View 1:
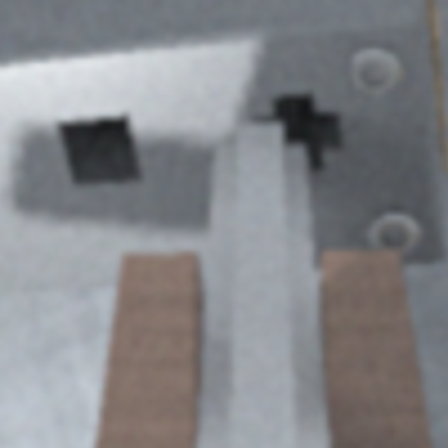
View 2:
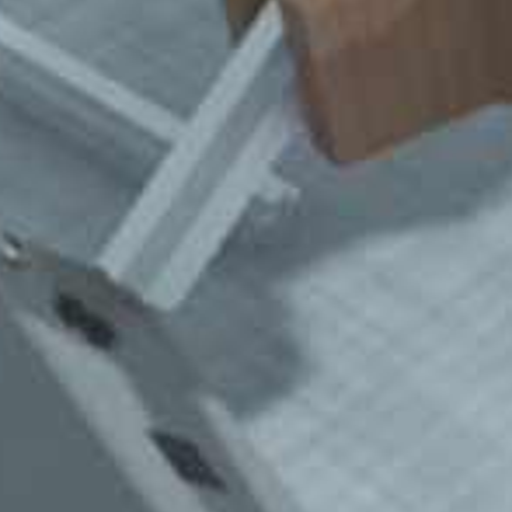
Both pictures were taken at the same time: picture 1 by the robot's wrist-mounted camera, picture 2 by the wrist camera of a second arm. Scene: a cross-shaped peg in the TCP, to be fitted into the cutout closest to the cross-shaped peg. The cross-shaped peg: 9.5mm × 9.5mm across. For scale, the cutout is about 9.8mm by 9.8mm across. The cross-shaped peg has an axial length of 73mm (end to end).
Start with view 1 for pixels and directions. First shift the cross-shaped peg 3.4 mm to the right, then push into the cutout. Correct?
Not yet. Swing the cross-shaped peg's rear end 7° to the left and 2° further from the camera, pivoting on its tip. Roll it 8° anticlockwise, as seen from its rear end. Then make that move, and guide it straight in.
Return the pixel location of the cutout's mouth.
(298, 134)
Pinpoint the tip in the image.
(260, 162)
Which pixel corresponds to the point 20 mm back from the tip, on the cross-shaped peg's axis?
(260, 258)
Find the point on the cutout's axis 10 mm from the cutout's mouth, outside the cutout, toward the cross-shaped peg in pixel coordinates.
(289, 175)
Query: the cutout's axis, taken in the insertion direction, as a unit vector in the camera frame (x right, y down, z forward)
[0.07, -0.44, 0.90]
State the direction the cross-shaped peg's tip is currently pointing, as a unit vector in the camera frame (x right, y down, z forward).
[-0.05, -0.43, 0.90]
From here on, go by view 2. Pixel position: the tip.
(135, 287)
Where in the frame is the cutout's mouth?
(84, 321)
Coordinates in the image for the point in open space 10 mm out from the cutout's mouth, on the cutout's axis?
(137, 255)
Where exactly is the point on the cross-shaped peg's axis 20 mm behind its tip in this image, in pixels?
(233, 139)
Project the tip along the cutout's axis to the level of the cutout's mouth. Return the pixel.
(94, 338)
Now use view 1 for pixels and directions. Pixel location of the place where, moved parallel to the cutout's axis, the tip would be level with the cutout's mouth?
(268, 130)
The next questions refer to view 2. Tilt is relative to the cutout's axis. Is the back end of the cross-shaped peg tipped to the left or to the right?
left
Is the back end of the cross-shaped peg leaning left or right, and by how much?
Left, 5°
